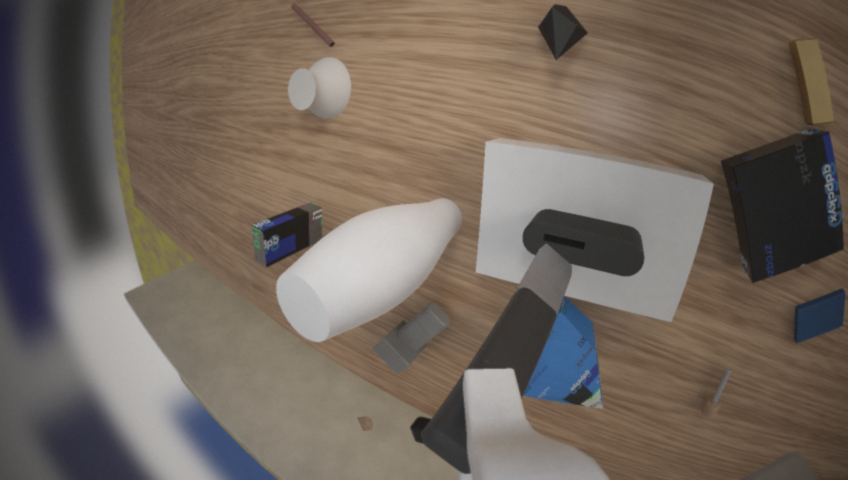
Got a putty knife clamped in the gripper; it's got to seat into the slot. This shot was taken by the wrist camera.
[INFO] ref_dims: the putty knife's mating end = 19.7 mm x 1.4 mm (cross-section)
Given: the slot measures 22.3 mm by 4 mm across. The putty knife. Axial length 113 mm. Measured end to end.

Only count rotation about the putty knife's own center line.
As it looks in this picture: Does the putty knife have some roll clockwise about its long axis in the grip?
Yes

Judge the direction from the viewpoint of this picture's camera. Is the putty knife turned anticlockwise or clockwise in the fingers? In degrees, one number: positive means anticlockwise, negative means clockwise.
-31

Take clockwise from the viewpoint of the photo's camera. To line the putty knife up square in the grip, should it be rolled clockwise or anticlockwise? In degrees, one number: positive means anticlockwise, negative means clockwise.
31
